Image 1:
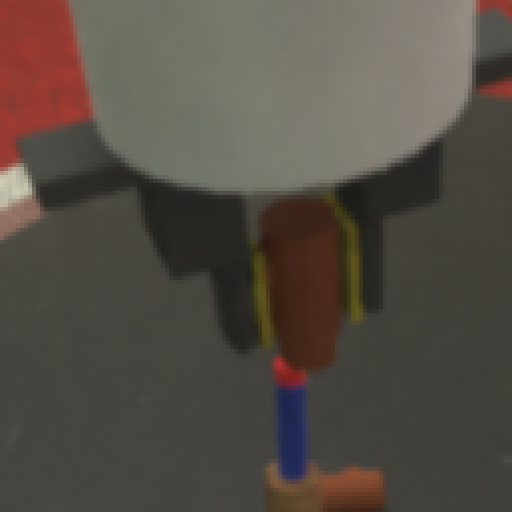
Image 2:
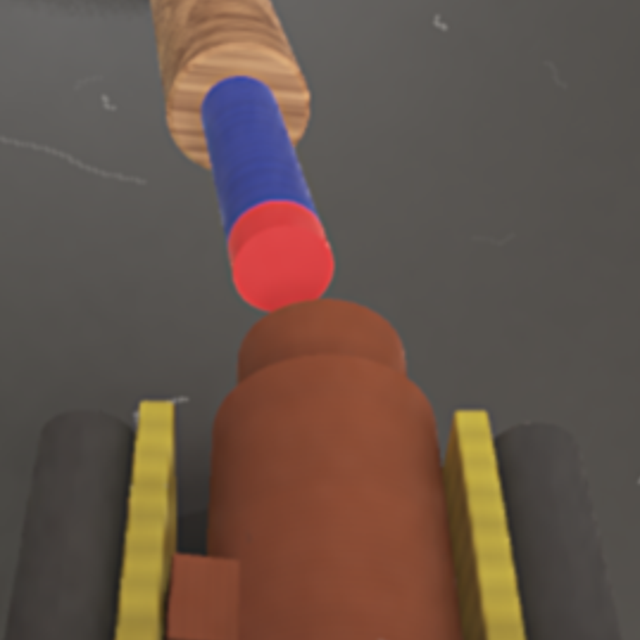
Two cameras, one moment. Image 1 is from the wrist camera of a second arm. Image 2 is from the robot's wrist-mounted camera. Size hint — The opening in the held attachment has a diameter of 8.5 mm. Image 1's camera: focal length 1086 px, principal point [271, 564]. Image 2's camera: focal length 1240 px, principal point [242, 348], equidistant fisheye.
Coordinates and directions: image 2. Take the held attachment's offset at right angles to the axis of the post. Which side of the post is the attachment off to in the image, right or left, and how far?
Right, 1 mm

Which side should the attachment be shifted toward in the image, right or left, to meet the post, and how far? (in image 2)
Left, 1 mm

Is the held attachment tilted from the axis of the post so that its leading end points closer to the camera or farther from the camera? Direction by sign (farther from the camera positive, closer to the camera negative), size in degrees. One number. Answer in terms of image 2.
-6

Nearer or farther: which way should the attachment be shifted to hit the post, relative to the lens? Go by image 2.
Nearer

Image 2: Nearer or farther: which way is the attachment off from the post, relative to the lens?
Farther
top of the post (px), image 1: [290, 363]
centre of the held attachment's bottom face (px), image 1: [308, 355]
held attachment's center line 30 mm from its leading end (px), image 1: [299, 248]
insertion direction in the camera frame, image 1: [0.03, 0.76, 0.65]
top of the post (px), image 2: [283, 269]
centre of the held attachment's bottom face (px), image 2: [320, 360]
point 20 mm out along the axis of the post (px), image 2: [325, 421]
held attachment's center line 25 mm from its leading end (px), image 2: [331, 620]
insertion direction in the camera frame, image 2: [-0.11, -0.55, 0.83]
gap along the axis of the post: 5 mm
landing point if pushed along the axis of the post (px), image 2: [311, 328]
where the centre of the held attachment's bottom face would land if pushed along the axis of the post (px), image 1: [308, 372]
